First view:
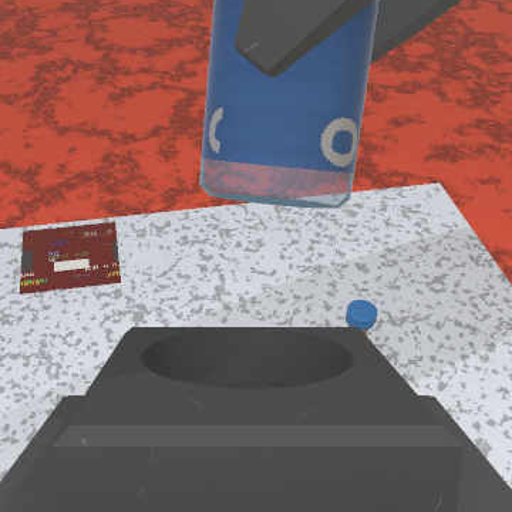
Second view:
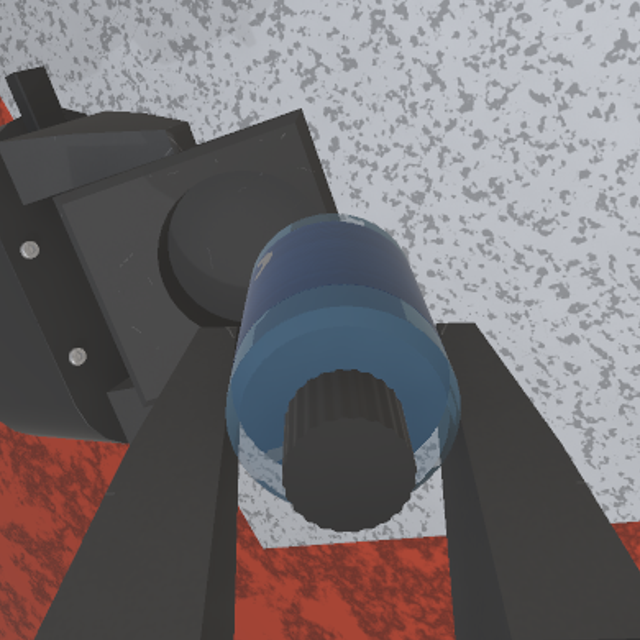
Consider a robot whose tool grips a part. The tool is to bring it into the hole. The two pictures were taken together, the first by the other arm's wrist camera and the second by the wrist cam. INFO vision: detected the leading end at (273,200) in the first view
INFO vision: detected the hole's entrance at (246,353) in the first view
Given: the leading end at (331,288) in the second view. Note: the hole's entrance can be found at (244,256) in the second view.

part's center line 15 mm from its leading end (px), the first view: (281,130)
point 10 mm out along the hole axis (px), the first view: (247,305)
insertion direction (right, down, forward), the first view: [0.00, 0.97, 0.24]
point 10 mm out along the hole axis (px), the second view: (241,267)
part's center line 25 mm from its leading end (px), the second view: (336,342)
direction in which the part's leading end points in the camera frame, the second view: [-0.03, -0.29, 0.96]
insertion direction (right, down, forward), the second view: [-0.03, -0.20, 0.98]
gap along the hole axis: 29.8 mm
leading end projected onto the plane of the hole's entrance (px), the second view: (327,254)
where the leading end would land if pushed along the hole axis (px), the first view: (271,330)
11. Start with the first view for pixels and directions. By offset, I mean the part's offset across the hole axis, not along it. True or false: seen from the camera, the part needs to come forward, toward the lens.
True
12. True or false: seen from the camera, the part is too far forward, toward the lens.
False
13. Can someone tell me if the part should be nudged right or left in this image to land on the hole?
It should be nudged left.
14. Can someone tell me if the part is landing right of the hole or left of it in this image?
It's landing right of it.
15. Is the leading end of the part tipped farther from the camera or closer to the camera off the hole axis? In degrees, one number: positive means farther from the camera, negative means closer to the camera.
1.3
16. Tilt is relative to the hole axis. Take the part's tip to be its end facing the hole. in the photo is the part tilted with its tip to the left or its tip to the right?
left
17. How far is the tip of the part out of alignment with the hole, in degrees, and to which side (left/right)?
5.4 degrees, left
